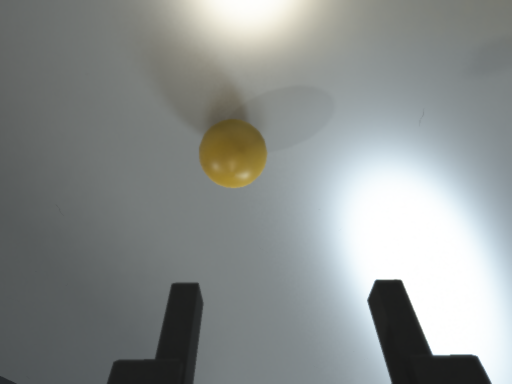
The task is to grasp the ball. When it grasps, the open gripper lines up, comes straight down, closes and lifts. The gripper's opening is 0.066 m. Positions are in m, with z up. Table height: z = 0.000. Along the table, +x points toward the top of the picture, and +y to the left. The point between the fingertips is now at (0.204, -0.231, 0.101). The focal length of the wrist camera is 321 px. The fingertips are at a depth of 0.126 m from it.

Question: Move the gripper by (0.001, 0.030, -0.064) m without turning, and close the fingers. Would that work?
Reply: No.

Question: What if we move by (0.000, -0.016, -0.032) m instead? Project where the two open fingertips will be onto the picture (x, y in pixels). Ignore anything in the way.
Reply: (244, 230) and (385, 228)

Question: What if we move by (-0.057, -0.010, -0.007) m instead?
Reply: (233, 340) and (359, 337)

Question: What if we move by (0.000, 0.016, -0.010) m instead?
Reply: (166, 270) and (325, 267)

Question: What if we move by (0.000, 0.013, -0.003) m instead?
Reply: (171, 284) and (336, 281)

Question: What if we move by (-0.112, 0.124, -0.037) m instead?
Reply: (49, 335) and (143, 333)

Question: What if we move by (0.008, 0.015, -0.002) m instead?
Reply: (160, 274) and (333, 271)

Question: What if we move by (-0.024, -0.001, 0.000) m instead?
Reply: (209, 320) and (359, 318)

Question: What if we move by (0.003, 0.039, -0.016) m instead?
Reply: (112, 253) and (267, 250)
